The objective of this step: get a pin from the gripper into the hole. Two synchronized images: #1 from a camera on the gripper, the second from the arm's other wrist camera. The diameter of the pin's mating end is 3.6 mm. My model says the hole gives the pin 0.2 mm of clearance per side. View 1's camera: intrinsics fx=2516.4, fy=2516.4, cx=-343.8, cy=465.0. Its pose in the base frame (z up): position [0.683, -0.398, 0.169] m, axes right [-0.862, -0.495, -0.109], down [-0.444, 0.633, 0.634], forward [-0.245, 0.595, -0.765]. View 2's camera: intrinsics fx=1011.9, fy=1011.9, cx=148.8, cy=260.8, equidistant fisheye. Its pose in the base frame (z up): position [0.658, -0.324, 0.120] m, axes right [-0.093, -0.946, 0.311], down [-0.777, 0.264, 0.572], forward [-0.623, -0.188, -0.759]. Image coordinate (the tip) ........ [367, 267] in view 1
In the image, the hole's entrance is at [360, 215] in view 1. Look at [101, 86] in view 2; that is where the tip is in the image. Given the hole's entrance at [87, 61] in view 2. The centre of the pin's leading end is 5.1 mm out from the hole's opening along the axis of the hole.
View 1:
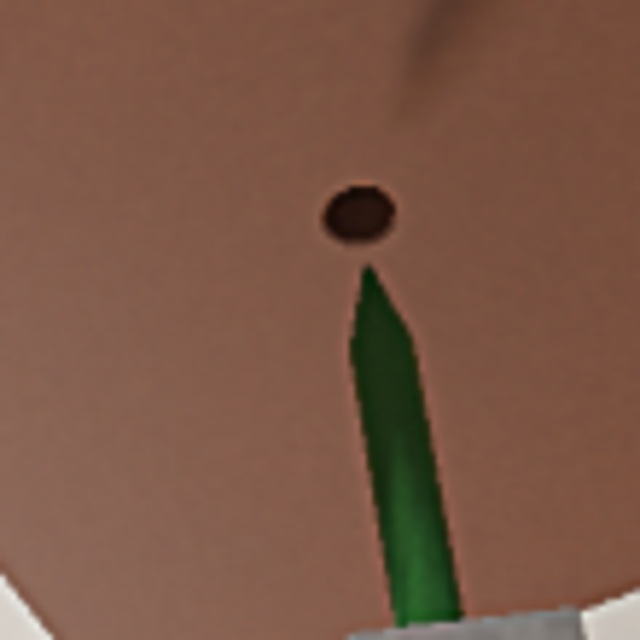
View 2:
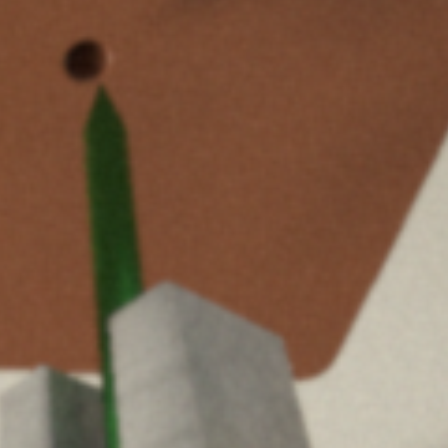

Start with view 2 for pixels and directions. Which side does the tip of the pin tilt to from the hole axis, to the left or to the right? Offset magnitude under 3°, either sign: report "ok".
Right

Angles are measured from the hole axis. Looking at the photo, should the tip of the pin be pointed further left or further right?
It should be pointed further left.

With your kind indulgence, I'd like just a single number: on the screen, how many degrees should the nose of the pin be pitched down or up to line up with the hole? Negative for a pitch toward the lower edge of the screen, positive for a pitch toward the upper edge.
-16°

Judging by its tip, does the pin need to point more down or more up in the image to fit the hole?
down
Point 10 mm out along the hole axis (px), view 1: [379, 316]
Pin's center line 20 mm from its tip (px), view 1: [421, 576]
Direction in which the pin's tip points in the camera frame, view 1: [0.00, -0.86, 0.52]
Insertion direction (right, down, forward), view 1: [0.11, -0.63, 0.77]
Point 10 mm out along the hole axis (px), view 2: [119, 112]
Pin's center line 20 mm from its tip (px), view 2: [118, 279]
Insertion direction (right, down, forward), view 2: [-0.31, -0.57, 0.76]
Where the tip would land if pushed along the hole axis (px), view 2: [85, 61]
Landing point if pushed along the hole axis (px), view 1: [358, 217]
